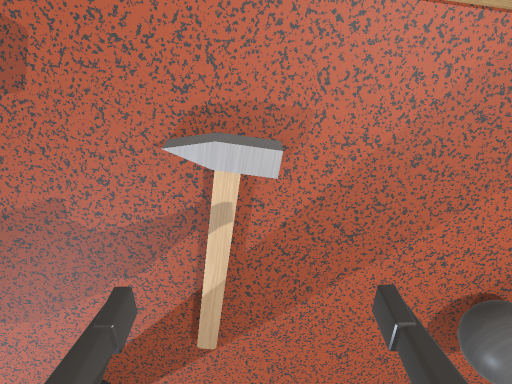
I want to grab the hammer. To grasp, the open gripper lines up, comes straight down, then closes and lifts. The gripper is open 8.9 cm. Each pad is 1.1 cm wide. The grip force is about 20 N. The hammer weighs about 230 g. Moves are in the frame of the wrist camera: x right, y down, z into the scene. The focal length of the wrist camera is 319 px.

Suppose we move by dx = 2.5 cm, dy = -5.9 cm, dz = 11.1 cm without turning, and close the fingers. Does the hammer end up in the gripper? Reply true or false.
false
